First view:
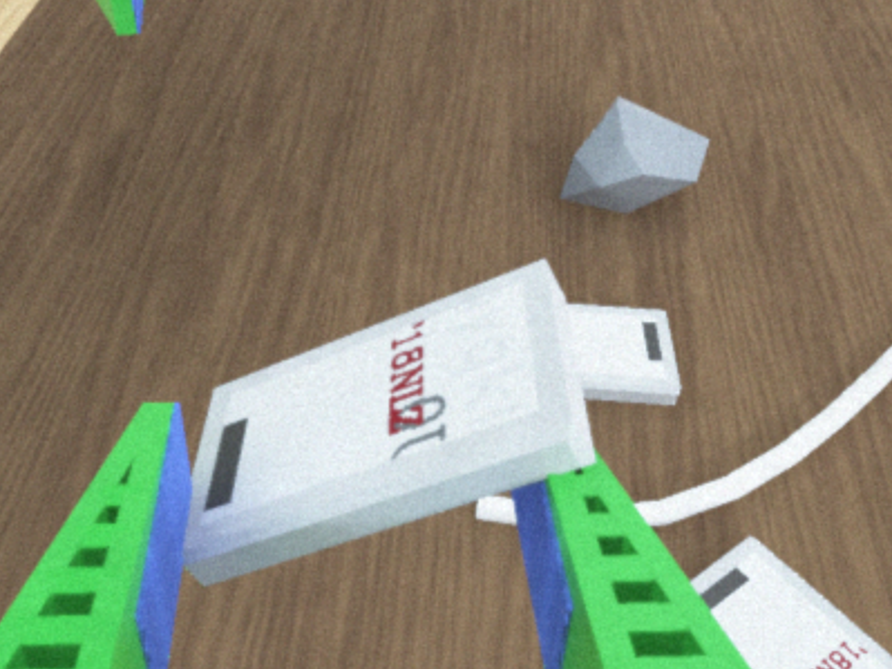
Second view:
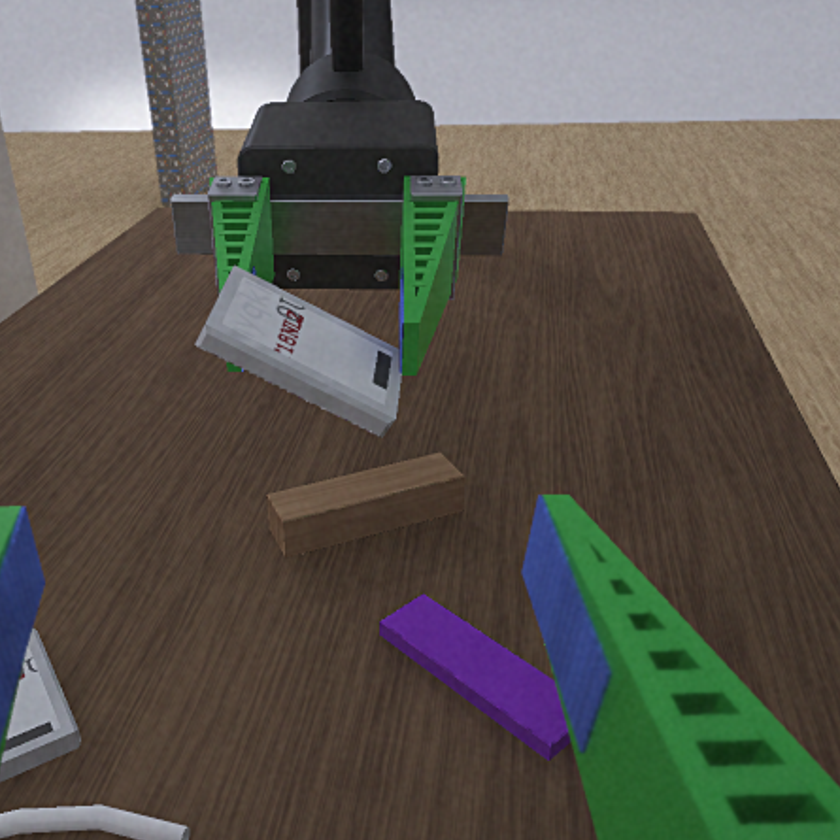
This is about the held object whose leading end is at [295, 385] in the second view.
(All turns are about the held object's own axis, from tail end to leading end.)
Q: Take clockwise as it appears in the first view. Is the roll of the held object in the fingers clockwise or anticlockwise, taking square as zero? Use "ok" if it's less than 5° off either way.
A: Anticlockwise
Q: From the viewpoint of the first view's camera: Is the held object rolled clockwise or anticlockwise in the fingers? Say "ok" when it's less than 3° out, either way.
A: Anticlockwise
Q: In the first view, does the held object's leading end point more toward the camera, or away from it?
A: Away
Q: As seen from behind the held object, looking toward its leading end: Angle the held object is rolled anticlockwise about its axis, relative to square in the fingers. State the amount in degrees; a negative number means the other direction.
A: 28
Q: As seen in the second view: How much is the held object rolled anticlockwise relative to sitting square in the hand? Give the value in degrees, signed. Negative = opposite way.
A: -28
